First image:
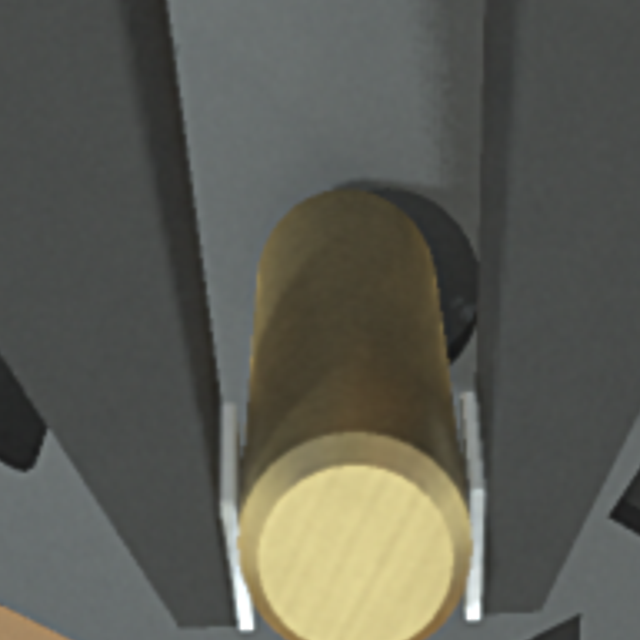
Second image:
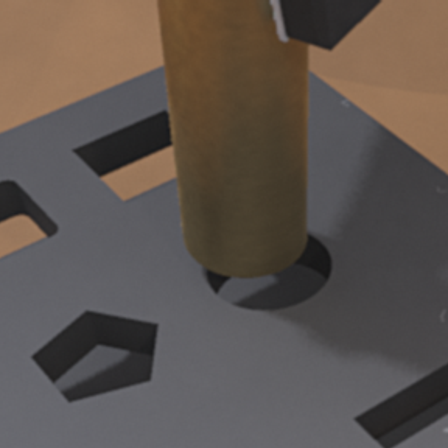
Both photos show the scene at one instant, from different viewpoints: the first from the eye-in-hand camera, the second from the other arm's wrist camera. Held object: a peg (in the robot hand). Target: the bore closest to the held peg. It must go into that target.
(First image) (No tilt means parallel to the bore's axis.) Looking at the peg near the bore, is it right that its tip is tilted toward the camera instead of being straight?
No
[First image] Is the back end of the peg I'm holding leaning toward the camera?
Yes.
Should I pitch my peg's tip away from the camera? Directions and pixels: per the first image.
No.
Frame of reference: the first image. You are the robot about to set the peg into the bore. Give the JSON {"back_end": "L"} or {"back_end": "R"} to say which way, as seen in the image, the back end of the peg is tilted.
{"back_end": "R"}
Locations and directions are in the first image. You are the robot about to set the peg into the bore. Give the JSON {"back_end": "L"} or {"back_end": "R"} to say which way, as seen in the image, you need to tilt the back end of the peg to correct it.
{"back_end": "L"}
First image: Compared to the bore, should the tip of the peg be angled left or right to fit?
Right.
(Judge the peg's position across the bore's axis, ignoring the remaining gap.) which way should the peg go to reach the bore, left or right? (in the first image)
right
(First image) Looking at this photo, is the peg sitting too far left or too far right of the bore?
It's sitting too far left.
